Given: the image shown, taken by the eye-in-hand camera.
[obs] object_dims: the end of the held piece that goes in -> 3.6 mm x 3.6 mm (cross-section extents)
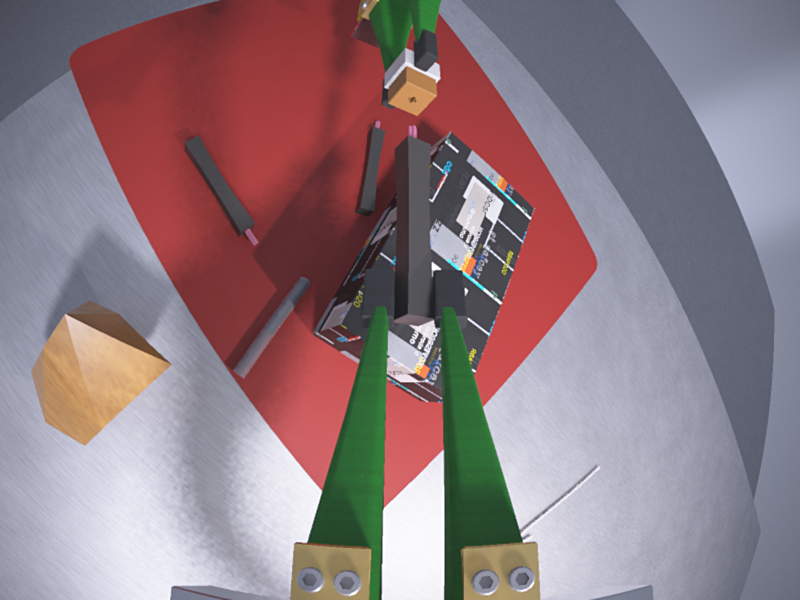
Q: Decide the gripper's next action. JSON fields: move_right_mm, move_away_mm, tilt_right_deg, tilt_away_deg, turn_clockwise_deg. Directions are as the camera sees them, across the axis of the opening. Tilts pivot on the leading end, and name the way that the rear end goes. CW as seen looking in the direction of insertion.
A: {"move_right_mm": 0.1, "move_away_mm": -0.1, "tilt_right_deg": 0, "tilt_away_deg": 0, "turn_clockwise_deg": 0}
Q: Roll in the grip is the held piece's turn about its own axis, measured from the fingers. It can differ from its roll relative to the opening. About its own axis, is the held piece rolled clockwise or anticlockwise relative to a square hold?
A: Clockwise
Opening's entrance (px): [412, 99]
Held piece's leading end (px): [412, 127]
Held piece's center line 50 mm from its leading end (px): [413, 227]
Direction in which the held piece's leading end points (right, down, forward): [0.01, -0.95, 0.33]
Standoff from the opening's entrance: 18.0 mm
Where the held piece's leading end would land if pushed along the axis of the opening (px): [412, 100]
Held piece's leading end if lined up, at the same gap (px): [412, 127]
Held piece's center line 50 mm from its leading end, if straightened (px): [412, 227]
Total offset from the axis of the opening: 0.1 mm
